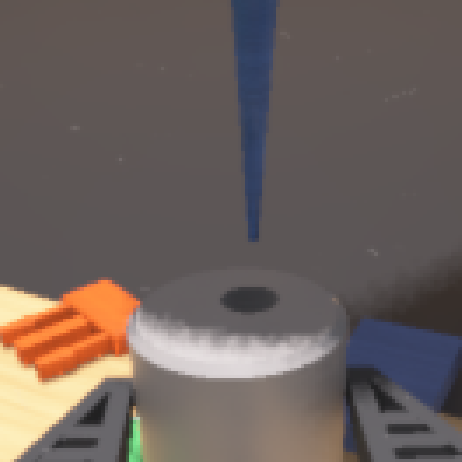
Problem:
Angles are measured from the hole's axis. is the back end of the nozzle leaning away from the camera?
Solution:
no

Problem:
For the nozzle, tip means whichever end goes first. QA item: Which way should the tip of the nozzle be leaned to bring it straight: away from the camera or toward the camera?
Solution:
The tip should be leaned 9° toward the camera.

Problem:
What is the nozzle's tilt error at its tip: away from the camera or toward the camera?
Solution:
The tip is off by 9° away from the camera.

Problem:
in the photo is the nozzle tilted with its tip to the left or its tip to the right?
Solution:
left

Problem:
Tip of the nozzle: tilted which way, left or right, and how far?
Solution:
2° to the left

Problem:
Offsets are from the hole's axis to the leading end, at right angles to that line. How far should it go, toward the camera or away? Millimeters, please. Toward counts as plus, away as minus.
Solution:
+5 mm

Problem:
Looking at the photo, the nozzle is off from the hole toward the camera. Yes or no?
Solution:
No

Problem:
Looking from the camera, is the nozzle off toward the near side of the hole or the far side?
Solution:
Far side

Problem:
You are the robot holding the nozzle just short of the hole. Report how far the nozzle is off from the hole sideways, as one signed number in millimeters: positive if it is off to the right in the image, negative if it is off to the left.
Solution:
+1 mm

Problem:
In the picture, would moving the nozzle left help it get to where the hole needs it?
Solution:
Yes

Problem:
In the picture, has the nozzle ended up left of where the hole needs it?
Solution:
No
